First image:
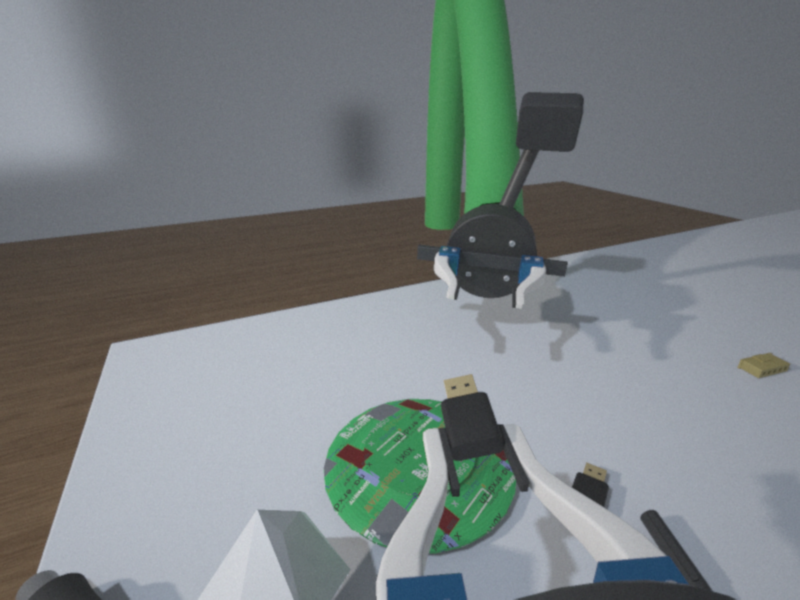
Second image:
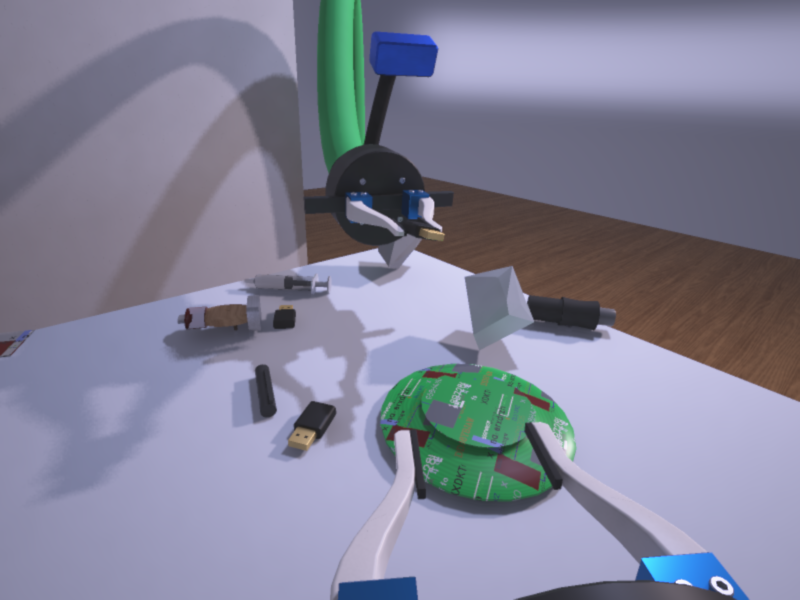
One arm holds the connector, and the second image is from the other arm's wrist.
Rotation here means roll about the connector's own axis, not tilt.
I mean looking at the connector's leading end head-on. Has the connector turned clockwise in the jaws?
yes

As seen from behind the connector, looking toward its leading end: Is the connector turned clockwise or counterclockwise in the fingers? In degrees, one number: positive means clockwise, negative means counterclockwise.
-12

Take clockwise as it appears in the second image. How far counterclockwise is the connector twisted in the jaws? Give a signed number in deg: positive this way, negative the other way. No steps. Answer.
-12
